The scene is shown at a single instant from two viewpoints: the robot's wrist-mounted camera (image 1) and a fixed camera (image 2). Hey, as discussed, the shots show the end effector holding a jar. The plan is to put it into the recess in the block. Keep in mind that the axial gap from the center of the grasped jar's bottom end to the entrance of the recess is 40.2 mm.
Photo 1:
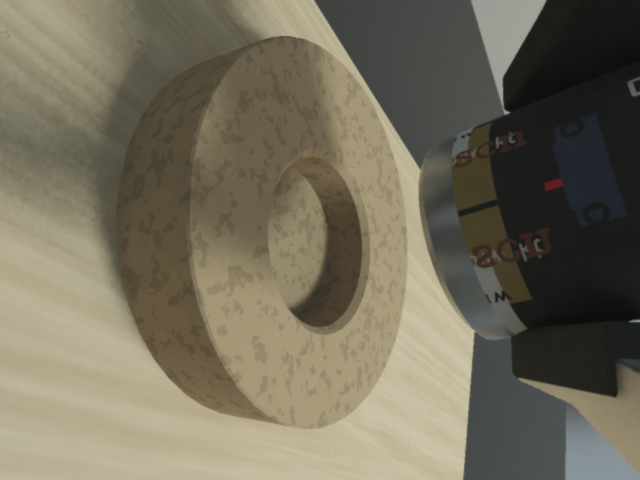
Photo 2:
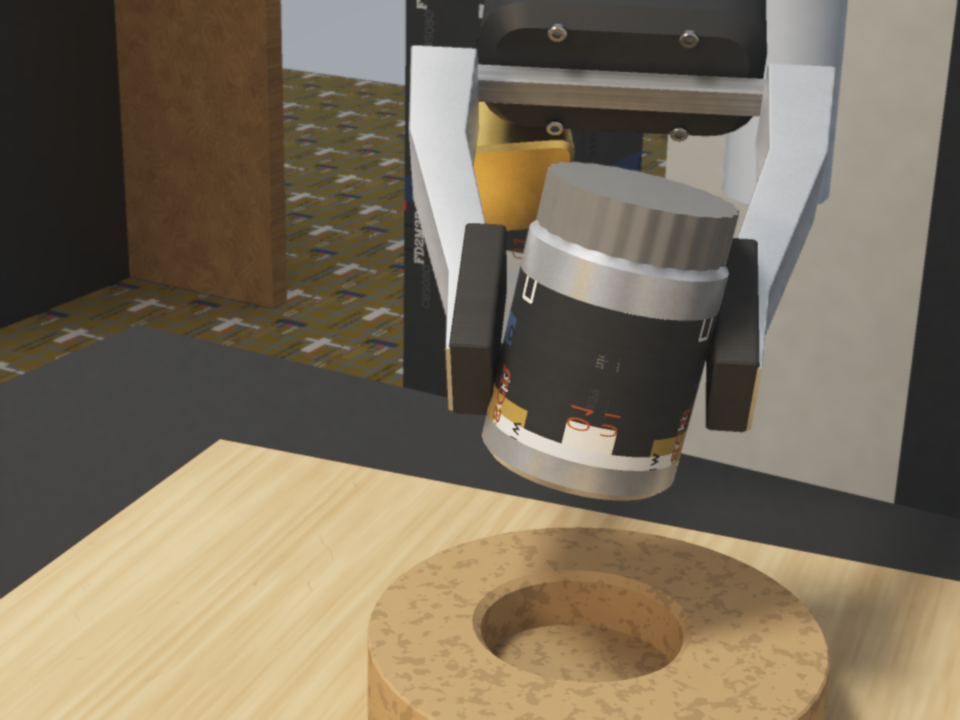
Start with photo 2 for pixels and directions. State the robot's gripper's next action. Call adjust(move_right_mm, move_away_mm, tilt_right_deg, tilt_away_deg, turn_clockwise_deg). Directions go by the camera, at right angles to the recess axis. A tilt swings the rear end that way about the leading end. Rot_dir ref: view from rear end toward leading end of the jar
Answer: adjust(3.3, -4.6, -10, -5, 0)
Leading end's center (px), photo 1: x=462, y=240
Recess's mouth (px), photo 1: x=327, y=240
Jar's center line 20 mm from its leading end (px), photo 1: x=553, y=215
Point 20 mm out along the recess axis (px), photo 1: x=391, y=236
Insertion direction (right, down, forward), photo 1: [-0.83, 0.06, 0.55]
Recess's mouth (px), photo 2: x=581, y=622
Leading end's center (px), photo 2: x=575, y=462
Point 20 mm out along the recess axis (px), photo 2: x=585, y=548
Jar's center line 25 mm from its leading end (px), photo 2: x=600, y=363
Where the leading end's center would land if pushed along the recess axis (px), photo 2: x=568, y=612
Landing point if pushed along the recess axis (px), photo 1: x=317, y=249
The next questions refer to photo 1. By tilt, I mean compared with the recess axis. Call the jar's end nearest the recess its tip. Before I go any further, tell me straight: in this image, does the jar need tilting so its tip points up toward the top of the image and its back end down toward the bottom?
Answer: Yes
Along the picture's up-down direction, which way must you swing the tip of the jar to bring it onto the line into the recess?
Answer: Upward
